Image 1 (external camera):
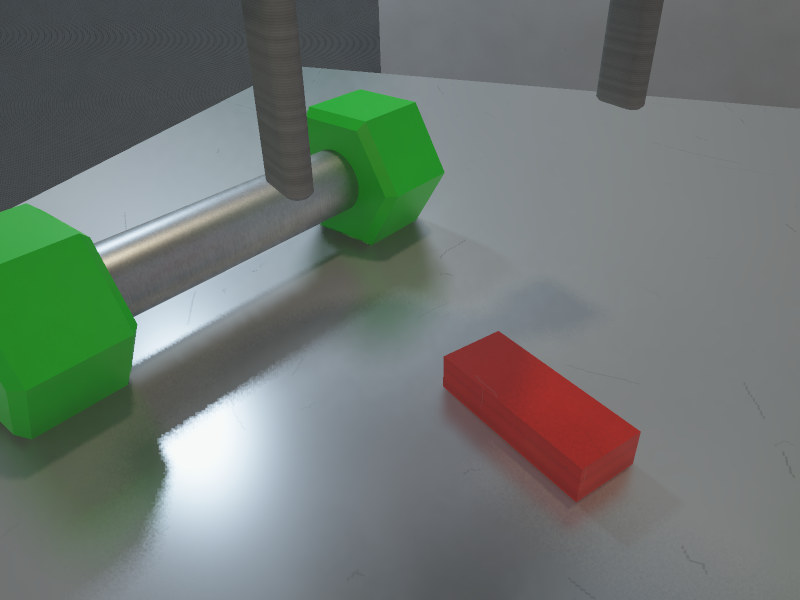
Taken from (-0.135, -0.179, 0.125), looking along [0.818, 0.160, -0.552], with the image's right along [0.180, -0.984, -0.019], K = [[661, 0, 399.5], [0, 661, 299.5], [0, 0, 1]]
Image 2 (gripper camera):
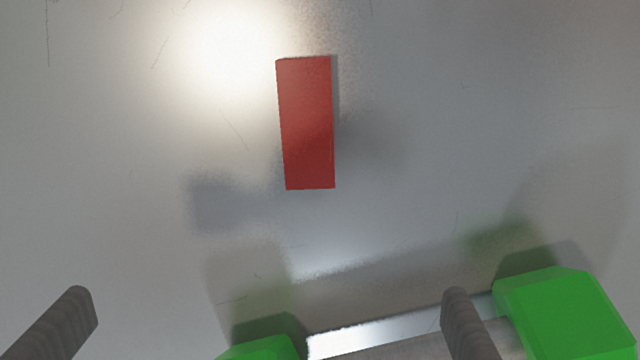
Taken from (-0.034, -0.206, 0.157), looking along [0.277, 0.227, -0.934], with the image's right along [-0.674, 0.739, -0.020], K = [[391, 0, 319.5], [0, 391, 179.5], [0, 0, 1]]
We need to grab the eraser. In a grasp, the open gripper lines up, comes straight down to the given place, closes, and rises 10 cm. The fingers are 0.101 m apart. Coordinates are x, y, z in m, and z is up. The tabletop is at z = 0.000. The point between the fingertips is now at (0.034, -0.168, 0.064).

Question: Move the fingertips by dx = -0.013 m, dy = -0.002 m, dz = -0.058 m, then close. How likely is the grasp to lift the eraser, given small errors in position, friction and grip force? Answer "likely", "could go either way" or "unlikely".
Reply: could go either way

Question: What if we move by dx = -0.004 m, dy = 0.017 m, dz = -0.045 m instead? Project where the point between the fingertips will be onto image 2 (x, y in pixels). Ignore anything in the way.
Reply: (321, 250)

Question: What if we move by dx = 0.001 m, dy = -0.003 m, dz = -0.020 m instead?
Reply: (267, 263)

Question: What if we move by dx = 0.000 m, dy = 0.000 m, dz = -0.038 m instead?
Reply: (281, 240)
